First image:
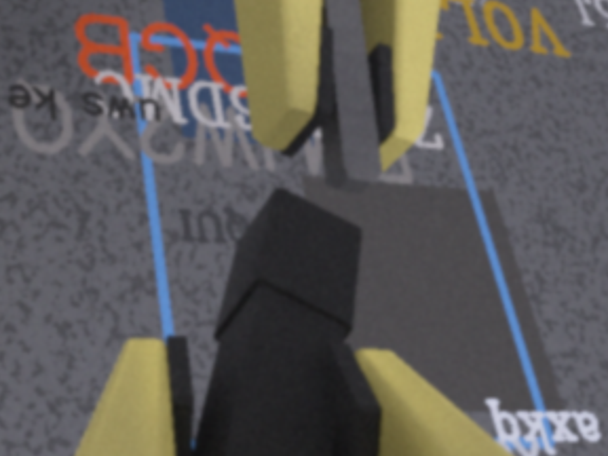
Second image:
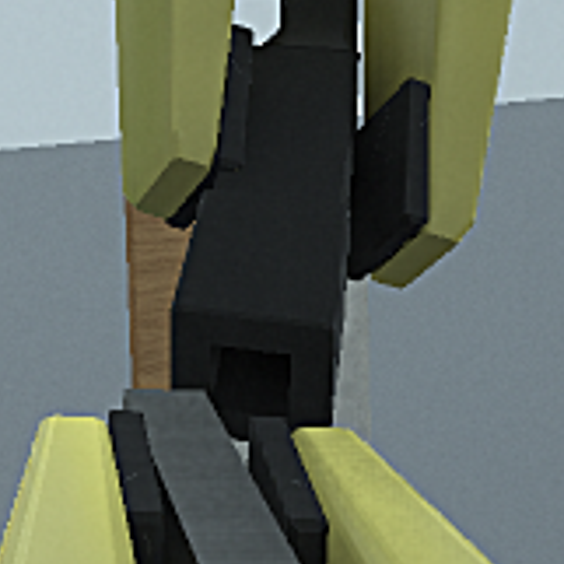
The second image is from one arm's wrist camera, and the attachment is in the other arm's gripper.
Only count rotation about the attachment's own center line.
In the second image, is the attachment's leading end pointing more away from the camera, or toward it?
Toward

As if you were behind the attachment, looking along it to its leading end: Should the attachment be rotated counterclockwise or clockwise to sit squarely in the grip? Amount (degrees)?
Counterclockwise, 22°

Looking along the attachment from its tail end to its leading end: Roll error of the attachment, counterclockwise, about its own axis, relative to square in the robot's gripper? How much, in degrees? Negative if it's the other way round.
-22
